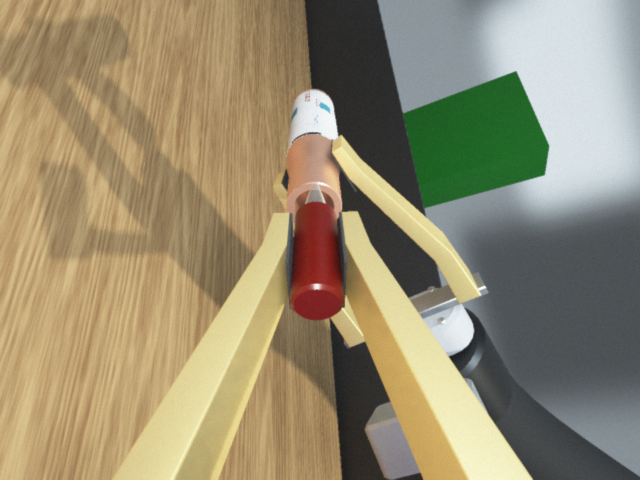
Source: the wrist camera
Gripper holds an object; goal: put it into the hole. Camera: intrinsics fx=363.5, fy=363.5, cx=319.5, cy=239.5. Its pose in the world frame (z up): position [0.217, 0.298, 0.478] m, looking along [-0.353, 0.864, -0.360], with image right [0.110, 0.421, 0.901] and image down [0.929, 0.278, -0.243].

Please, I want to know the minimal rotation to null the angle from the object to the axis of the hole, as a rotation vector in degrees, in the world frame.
[0, -1, -1]
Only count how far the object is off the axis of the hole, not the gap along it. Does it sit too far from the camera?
No.
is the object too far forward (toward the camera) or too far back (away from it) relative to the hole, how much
too far forward, 14 mm
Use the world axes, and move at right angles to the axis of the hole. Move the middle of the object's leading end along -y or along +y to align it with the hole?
+y
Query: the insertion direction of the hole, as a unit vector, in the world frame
[-0.85, 0.50, -0.15]
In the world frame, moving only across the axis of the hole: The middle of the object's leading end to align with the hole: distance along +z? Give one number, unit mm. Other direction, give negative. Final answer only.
-6
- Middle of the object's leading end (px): (315, 183)
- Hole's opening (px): (314, 207)
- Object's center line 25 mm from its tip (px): (315, 219)
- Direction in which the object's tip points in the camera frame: [-0.02, -0.63, 0.77]
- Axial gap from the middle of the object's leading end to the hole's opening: 3 mm
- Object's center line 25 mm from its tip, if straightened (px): (315, 218)
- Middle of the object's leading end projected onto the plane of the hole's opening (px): (315, 180)
